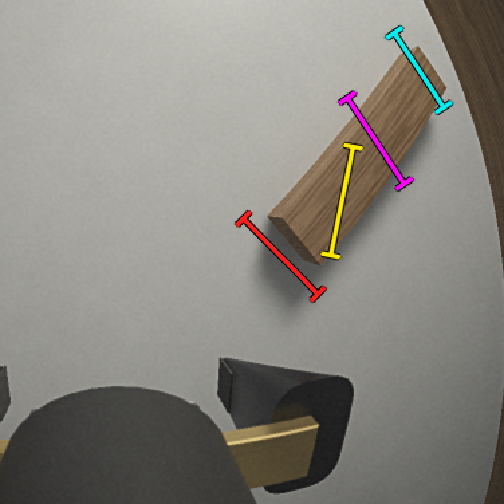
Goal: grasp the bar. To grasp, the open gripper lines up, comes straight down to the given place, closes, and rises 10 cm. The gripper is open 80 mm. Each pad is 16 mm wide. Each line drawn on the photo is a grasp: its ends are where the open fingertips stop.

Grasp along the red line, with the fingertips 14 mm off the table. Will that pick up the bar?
No
